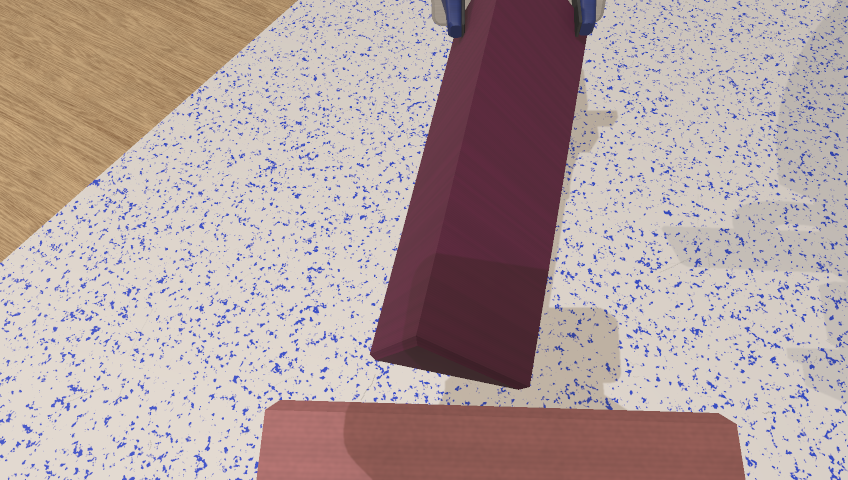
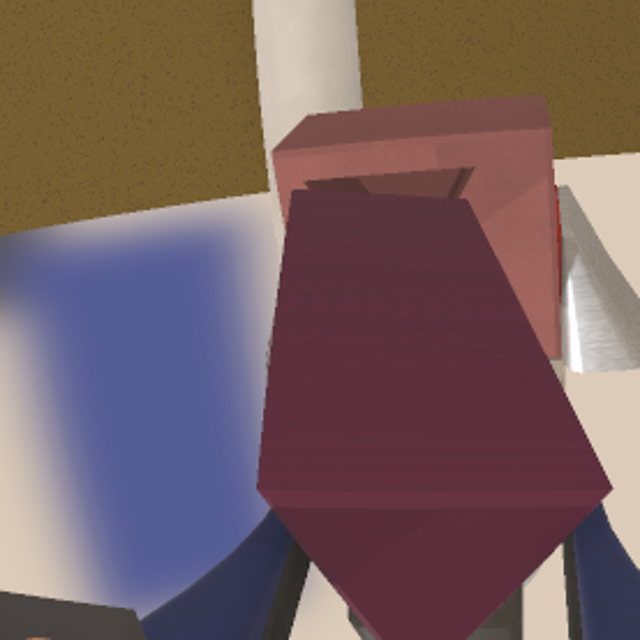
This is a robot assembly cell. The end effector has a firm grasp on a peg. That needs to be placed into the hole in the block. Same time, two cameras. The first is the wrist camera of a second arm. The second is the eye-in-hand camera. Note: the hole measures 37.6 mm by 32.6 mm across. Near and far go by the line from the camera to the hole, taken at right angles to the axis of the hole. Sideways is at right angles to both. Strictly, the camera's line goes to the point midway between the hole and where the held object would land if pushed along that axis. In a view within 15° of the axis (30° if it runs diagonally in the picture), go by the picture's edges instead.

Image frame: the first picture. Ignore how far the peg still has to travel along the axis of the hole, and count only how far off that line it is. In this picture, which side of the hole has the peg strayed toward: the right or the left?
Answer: It has strayed toward the left.

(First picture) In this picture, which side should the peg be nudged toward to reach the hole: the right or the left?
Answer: It should be nudged toward the right.

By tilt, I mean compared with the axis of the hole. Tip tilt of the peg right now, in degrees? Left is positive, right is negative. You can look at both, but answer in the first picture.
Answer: +11°

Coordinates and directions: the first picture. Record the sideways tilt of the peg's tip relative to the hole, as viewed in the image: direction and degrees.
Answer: Left, 11°

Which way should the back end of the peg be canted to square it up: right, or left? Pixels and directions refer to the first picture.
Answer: It should be canted left.
